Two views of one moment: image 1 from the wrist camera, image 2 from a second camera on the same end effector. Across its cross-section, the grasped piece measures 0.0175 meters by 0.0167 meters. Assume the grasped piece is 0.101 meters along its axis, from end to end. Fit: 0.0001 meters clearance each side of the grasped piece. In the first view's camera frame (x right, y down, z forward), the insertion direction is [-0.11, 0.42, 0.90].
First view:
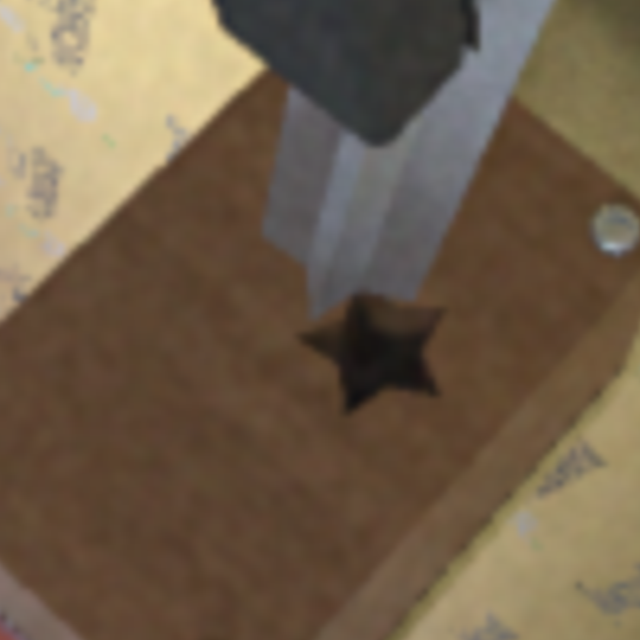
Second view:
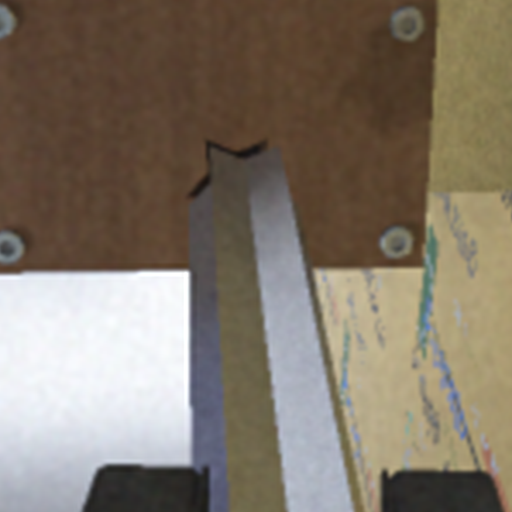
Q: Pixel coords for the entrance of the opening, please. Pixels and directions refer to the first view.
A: [378, 345]
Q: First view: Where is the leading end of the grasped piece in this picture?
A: [347, 244]
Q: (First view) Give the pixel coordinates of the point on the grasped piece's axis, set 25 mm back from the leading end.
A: [373, 166]
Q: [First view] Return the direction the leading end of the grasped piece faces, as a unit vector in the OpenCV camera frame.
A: [-0.19, 0.35, 0.92]
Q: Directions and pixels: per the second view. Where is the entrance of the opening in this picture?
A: [236, 180]
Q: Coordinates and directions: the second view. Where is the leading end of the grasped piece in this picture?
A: [244, 189]
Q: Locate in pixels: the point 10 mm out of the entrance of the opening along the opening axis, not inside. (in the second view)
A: [239, 197]
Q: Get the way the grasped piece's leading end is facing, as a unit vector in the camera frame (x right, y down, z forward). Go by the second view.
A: [-0.09, -0.38, 0.92]
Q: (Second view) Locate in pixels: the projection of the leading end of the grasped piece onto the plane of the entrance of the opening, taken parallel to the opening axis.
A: [237, 152]
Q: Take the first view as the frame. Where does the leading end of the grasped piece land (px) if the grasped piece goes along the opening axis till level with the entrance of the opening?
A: [345, 315]
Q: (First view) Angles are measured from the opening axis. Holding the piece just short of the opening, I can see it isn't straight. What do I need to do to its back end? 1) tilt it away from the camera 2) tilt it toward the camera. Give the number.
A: 1
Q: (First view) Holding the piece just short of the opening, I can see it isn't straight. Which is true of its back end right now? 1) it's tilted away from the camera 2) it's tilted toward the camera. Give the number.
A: 2
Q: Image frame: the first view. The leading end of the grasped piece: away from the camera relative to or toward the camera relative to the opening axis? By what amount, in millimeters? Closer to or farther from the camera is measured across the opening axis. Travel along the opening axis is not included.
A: Away, 3 mm
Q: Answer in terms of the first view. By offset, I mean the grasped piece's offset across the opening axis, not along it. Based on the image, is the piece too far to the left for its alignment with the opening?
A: Yes
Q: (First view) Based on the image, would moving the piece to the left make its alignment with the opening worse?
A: Yes
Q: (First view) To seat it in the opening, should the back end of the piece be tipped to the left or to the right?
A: left
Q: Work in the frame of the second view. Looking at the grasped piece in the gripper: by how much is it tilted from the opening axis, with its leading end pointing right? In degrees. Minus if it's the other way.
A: +1
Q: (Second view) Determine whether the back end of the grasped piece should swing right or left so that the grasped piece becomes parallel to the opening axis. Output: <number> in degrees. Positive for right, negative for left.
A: +1
